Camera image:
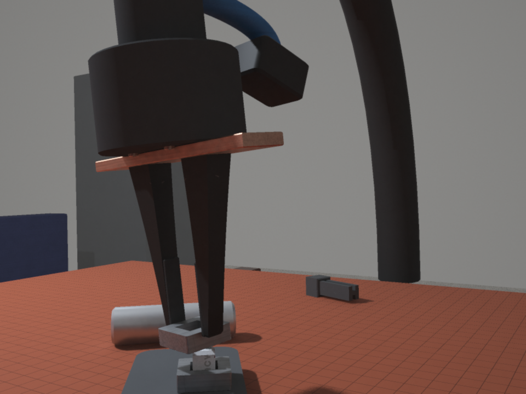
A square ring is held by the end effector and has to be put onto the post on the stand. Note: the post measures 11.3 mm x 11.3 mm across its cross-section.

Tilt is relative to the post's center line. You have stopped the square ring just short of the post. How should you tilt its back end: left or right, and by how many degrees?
Right, 5.0°

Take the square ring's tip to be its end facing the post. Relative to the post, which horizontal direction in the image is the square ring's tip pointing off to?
Right

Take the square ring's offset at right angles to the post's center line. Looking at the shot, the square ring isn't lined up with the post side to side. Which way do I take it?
Right

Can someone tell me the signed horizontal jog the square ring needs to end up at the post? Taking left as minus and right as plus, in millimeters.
+4.1 mm

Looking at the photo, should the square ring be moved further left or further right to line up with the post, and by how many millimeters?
Further right, 4.1 mm
